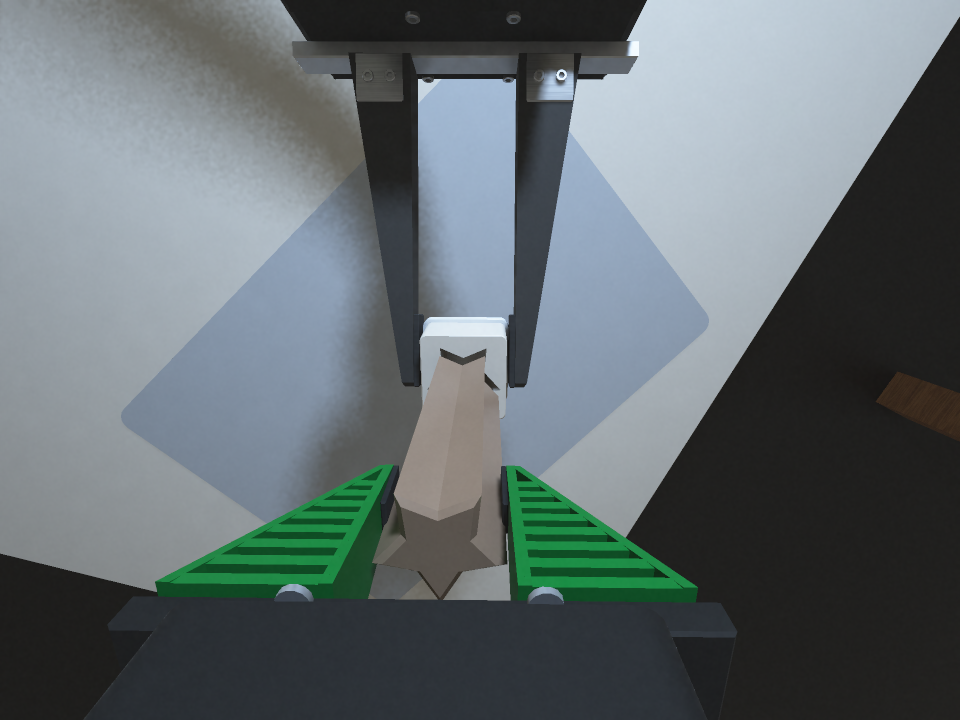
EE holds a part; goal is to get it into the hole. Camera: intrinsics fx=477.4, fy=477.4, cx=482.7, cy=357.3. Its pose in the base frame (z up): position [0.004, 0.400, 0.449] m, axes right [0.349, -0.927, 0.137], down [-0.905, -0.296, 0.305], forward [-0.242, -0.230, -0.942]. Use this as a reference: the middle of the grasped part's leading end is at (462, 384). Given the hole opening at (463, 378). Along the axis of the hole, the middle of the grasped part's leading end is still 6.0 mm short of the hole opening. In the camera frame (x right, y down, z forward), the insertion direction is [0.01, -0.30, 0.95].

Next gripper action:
It's lined up and straight, so guide it straight in.
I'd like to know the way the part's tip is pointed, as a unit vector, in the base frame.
[0.04, -0.14, -0.99]
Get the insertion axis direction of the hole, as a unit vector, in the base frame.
[0.04, -0.14, -0.99]
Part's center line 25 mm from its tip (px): (458, 412)
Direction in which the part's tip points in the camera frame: [0.01, -0.30, 0.95]
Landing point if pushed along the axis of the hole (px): (463, 378)
